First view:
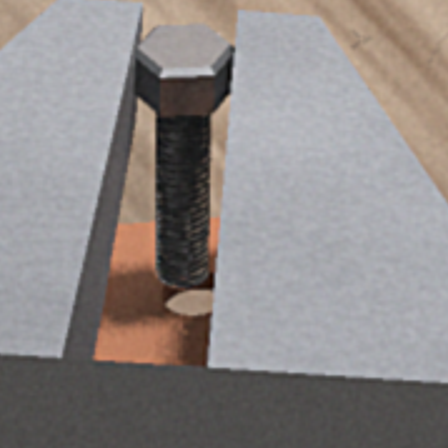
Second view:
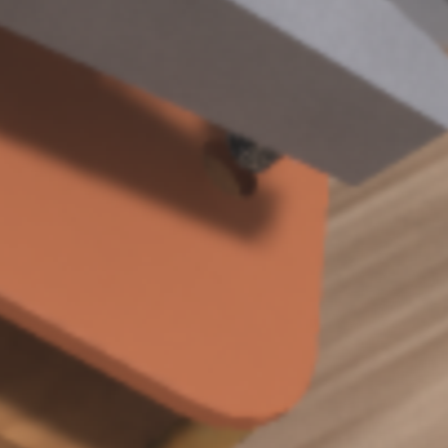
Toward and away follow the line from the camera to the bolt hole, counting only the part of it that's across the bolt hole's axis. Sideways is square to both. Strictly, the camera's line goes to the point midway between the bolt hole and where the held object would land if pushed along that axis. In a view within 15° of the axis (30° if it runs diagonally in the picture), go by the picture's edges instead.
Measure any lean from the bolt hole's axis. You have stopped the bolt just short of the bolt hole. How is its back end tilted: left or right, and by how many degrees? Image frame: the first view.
Right, 3°

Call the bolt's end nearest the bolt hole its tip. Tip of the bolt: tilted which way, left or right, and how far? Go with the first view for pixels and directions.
3° to the left

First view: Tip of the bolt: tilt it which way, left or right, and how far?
3° to the right

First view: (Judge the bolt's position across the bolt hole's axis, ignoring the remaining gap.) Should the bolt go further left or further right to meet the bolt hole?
right

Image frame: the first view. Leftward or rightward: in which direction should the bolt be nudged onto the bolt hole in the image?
Rightward

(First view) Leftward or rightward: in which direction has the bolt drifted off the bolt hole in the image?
Leftward
